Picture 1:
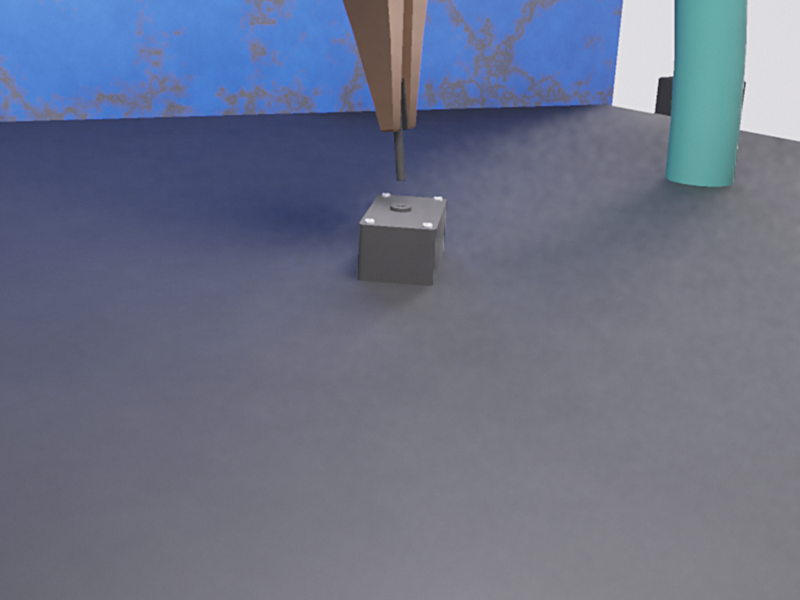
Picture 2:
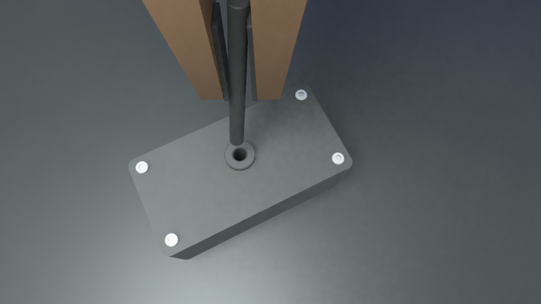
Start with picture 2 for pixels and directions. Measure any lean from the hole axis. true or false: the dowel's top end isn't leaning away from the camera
false
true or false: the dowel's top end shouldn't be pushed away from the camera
true
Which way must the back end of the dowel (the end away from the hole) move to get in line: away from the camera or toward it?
Toward it
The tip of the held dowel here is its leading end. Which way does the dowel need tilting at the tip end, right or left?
Right
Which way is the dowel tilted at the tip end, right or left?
Left
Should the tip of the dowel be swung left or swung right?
It should be swung right.
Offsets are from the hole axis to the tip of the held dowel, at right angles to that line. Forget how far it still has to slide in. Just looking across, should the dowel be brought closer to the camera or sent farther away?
closer
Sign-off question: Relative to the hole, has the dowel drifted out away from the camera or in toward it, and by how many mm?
Out away from the camera, 1 mm
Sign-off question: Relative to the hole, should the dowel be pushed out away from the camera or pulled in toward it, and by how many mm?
In toward the camera, 1 mm
